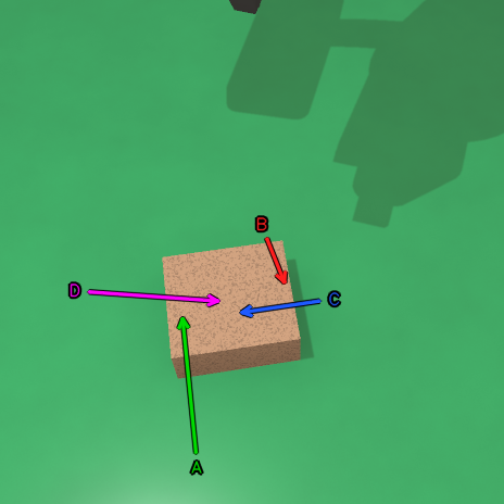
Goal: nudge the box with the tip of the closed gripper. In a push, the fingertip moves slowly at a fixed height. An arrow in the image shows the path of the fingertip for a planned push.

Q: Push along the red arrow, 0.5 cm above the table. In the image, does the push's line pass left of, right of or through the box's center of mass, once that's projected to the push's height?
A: Right of it

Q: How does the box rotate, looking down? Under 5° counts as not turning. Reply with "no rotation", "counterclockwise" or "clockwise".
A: clockwise
